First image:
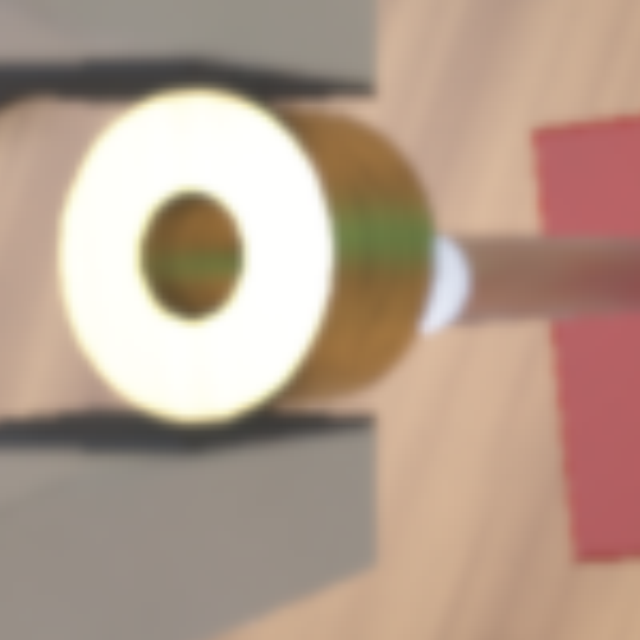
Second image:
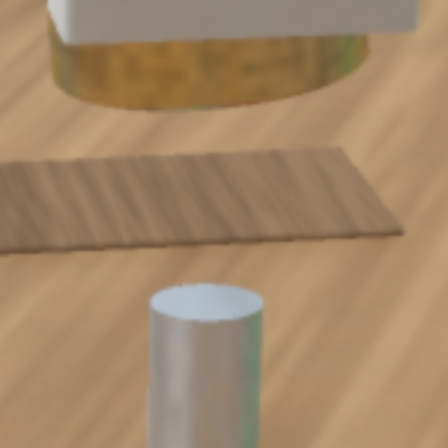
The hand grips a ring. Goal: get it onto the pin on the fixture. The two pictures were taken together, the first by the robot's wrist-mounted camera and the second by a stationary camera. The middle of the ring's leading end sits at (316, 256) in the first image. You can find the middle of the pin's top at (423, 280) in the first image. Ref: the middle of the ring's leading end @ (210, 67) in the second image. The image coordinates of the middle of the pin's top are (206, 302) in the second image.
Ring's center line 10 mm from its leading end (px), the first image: (205, 255)
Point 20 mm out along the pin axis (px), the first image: (250, 284)
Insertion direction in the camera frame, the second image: [0.03, 0.90, 0.42]
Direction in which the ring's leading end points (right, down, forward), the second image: [0.11, 0.90, 0.42]
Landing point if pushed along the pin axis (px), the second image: (204, 293)
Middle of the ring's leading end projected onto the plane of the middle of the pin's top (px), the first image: (424, 256)

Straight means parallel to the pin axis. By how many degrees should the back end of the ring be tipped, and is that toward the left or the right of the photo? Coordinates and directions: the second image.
5°, toward the right.

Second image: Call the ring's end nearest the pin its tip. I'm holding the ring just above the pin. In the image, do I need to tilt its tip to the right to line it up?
No

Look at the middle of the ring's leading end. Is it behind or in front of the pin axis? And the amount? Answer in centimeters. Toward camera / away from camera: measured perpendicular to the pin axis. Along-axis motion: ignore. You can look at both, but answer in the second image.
Behind, 0.16 cm

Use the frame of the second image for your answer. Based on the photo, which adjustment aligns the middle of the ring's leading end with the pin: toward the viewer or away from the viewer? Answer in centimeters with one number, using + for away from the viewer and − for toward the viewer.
-0.16

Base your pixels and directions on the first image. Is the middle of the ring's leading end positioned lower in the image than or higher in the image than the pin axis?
Higher

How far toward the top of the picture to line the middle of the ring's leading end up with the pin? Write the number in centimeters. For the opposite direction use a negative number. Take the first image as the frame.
-0.16
